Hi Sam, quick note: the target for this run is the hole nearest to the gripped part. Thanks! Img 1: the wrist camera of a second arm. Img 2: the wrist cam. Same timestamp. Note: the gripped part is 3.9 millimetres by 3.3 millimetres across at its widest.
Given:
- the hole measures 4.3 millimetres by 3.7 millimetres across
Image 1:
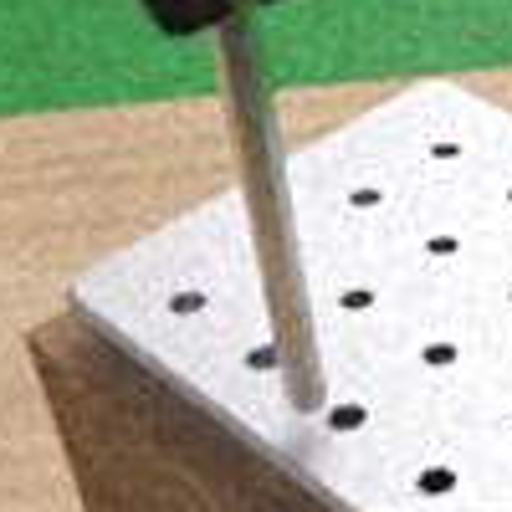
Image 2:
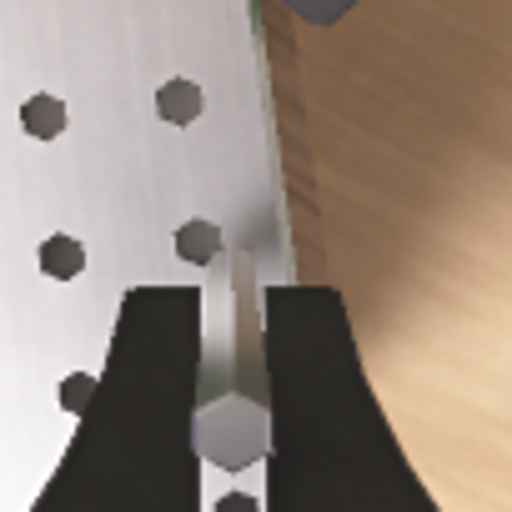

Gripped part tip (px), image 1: (307, 402)
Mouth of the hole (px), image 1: (347, 417)
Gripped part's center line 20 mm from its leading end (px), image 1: (271, 221)
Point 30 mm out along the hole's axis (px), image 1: (297, 136)
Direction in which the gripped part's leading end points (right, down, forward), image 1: [0.00, 0.74, 0.68]
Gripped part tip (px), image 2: (231, 266)
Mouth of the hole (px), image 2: (198, 242)
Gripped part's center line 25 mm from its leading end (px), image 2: (232, 315)
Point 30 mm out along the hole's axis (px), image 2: (189, 295)
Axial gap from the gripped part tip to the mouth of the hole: 2 mm
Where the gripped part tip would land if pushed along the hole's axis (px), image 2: (231, 262)
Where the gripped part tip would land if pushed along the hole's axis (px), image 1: (311, 420)
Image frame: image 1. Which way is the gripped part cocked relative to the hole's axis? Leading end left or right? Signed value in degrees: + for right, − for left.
0
